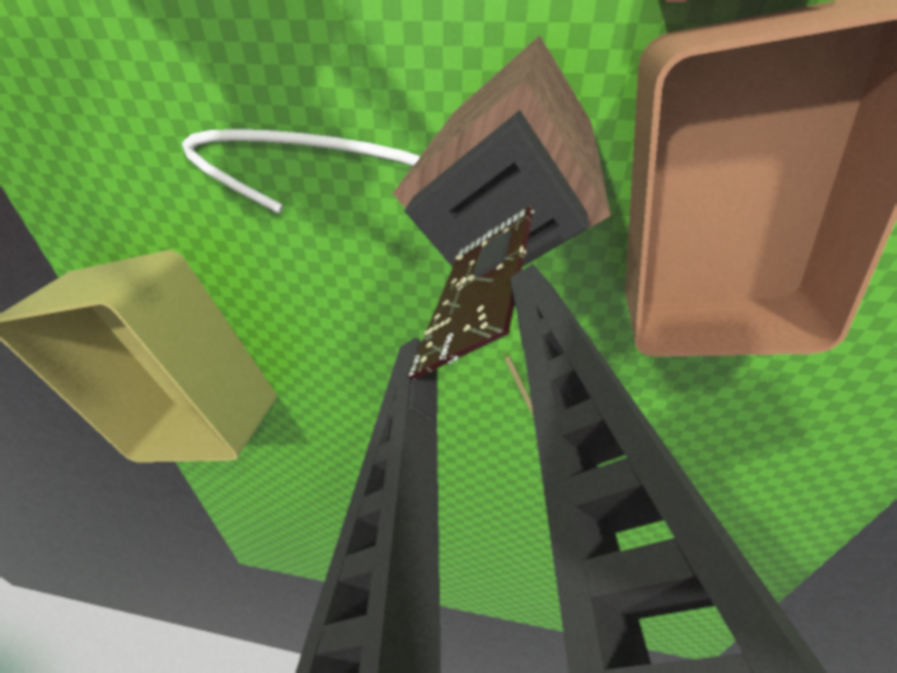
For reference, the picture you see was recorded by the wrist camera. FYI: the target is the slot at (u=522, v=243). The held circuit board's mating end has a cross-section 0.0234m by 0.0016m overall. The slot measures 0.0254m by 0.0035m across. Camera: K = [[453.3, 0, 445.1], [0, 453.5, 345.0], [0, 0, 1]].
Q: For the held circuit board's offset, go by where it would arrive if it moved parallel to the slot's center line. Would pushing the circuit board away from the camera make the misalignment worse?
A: No
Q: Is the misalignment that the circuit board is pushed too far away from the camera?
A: No
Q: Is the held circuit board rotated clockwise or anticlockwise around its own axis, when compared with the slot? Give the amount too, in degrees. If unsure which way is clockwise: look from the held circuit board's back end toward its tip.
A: 0 degrees
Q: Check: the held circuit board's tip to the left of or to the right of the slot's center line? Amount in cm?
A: Left, 0.85 cm
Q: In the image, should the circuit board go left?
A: No
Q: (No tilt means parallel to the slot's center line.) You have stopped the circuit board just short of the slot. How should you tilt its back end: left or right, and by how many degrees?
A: Right, 2°
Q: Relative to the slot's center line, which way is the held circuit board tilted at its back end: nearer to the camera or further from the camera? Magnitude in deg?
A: Further, 2 degrees
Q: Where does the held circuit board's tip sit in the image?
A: (494, 232)
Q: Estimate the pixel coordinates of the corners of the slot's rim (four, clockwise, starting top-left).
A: (487, 259), (553, 217), (559, 226), (493, 266)
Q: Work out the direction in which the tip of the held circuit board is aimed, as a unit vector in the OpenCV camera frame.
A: [0.22, -0.64, 0.73]
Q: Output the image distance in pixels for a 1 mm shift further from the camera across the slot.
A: 2.9
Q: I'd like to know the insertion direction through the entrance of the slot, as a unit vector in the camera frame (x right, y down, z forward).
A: [0.19, -0.63, 0.76]
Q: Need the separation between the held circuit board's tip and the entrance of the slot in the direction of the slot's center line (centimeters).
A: 2.42 cm
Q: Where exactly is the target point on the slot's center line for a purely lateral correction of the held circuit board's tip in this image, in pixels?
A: (516, 282)
